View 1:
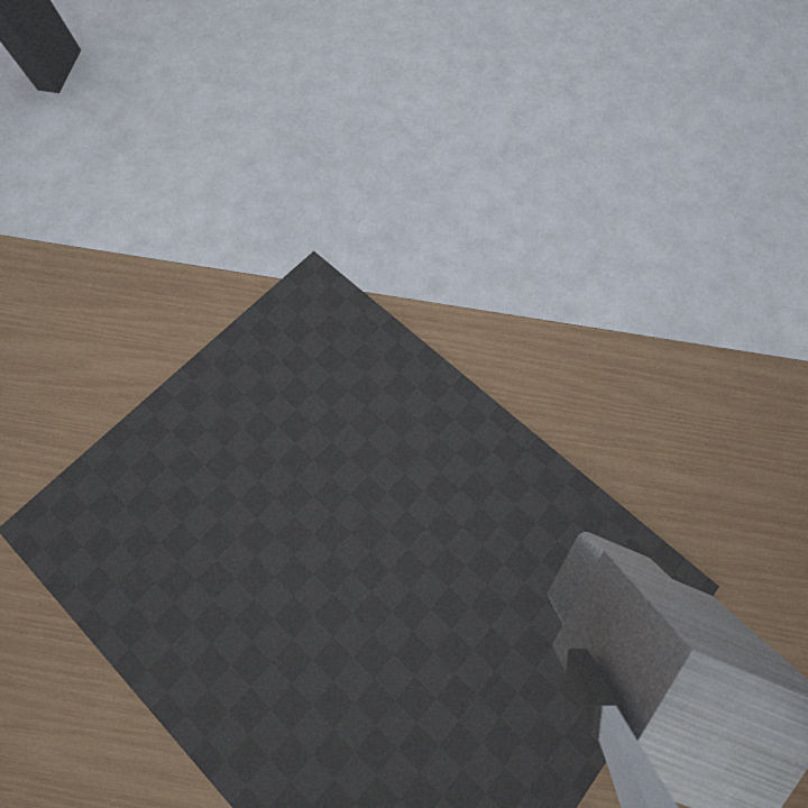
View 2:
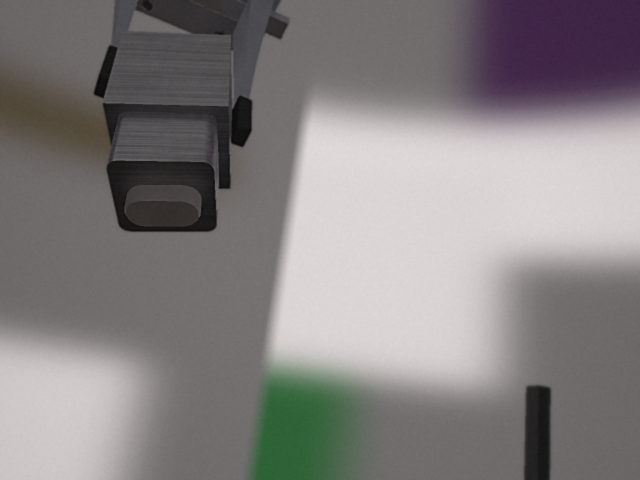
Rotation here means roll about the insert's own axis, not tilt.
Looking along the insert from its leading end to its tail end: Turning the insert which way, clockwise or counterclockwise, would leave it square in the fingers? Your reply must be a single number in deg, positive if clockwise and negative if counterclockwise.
22

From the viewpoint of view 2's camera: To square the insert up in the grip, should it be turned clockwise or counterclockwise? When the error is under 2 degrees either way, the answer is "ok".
clockwise

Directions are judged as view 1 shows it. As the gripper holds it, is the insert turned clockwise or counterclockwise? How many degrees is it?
22 degrees clockwise
